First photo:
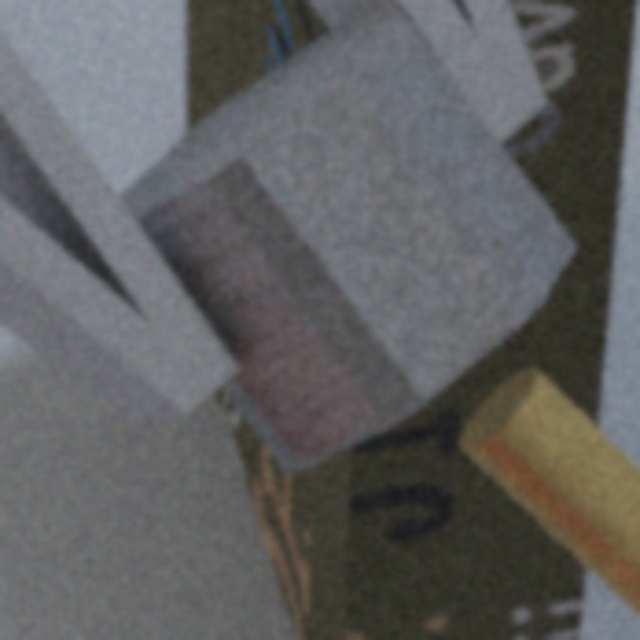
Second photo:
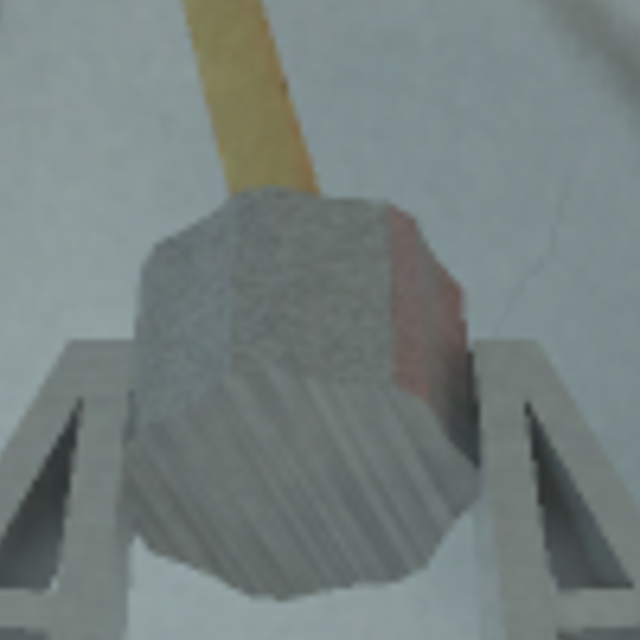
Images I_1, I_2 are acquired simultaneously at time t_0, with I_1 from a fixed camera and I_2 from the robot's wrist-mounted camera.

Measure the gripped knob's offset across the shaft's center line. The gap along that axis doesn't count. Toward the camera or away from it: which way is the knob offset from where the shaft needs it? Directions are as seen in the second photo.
Away
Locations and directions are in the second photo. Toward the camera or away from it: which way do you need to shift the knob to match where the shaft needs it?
Toward
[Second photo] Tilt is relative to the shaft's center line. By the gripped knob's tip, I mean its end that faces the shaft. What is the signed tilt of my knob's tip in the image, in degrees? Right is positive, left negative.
10°
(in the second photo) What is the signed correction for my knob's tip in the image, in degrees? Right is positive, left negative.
-10°
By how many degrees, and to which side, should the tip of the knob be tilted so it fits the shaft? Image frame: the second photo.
10° to the left
